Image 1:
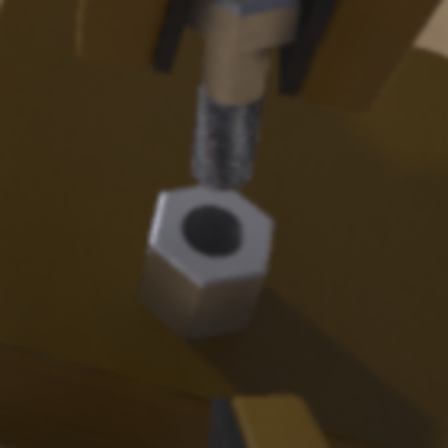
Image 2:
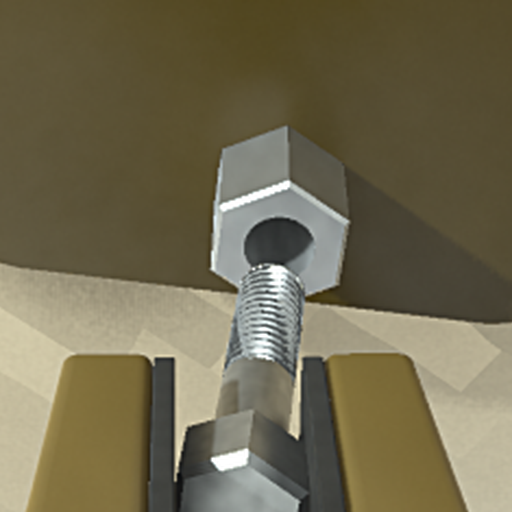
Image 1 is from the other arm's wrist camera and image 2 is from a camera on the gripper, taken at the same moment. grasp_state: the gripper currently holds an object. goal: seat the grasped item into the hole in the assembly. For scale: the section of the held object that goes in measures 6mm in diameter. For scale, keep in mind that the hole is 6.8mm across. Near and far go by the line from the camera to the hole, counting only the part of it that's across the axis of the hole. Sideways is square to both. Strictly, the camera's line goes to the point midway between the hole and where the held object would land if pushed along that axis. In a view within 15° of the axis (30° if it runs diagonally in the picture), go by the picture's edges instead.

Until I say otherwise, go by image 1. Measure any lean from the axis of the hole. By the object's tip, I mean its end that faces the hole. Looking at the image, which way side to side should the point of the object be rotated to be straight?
Left

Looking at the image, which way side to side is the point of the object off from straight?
Right

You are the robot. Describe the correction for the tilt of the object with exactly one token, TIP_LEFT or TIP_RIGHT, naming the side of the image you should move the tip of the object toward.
TIP_LEFT

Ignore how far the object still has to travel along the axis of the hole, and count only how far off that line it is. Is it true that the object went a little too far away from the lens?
Yes

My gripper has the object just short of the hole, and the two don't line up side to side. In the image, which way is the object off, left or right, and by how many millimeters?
Left, 0.9 mm
